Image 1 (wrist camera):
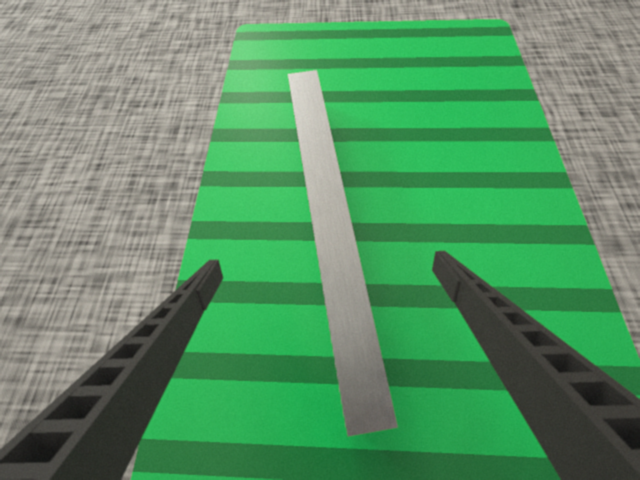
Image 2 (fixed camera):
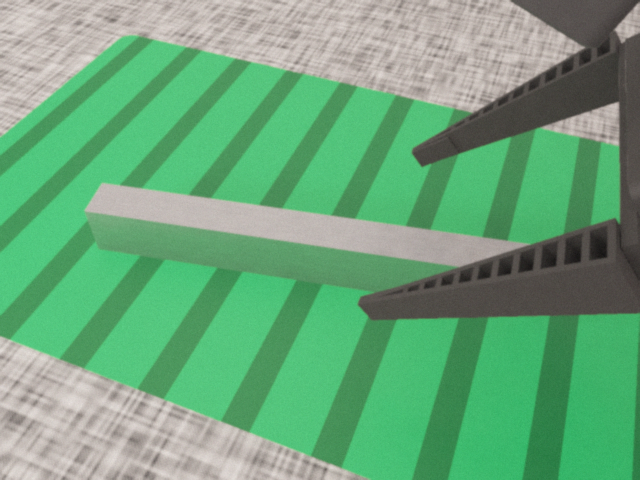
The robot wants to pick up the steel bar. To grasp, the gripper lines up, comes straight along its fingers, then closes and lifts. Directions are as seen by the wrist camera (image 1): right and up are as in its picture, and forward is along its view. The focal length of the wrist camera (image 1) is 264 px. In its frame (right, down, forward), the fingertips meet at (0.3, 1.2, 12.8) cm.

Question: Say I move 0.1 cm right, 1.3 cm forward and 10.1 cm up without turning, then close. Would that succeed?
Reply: No.
